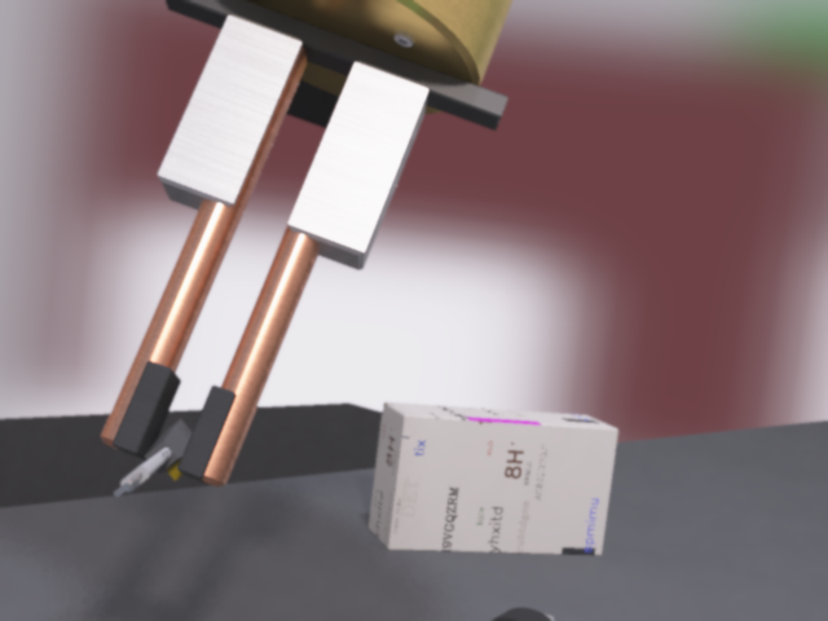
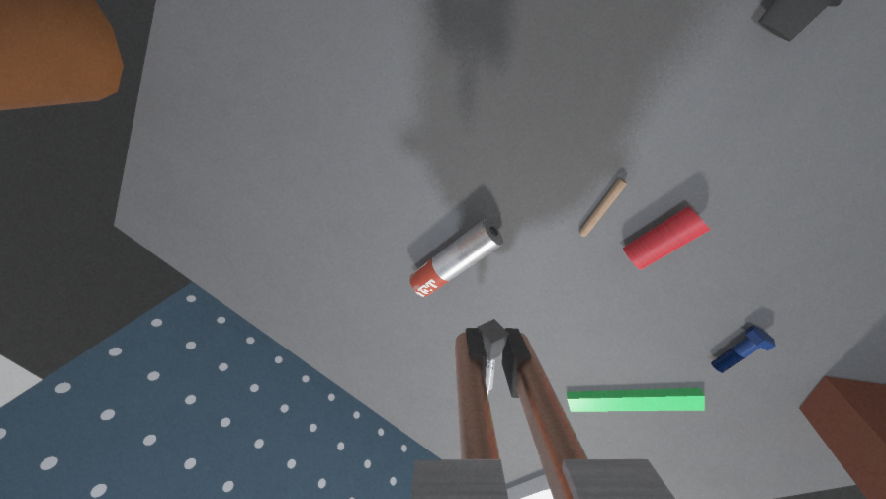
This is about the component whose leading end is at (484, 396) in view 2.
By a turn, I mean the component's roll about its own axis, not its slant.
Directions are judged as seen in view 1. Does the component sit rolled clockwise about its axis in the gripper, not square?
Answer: yes
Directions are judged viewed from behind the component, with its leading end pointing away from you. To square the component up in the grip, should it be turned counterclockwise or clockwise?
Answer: clockwise
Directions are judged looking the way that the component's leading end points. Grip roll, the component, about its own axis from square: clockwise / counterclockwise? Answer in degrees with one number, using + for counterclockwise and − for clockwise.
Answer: +31
